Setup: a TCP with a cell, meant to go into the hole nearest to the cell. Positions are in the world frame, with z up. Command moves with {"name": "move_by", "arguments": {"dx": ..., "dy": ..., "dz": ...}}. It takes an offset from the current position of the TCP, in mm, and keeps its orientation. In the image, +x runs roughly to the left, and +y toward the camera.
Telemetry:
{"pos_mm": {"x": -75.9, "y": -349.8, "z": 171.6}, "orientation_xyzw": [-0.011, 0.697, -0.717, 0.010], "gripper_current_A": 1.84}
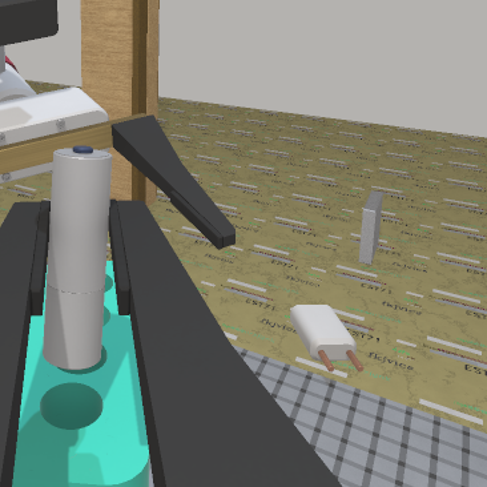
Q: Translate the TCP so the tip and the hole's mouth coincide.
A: {"name": "move_by", "arguments": {"dx": 0.3, "dy": 0.3, "dz": -13.6}}
